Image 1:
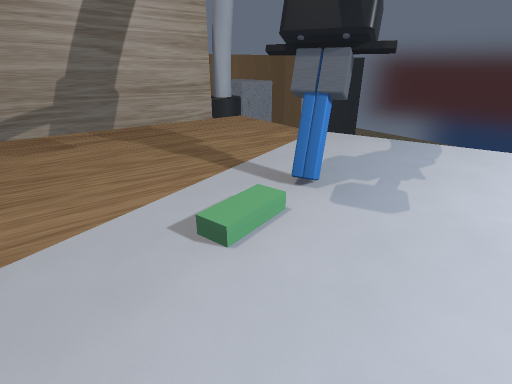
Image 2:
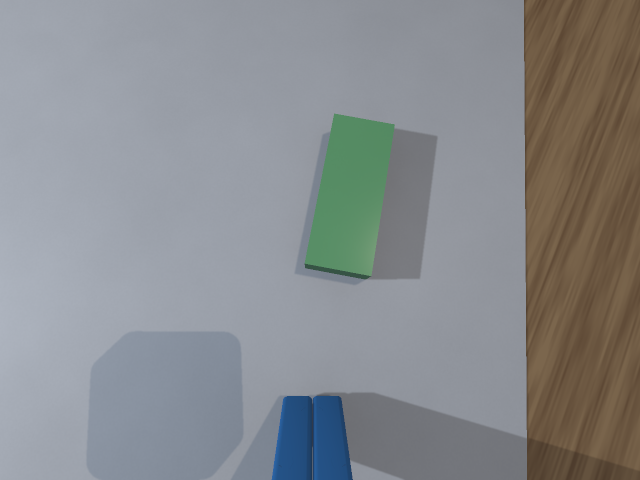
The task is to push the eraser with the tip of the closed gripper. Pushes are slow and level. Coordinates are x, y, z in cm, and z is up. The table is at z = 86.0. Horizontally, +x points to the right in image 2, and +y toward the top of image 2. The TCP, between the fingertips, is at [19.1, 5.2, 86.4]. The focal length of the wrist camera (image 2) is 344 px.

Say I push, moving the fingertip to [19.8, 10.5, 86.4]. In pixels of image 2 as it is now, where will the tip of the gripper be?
[330, 263]

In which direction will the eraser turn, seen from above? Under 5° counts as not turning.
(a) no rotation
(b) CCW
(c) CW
a
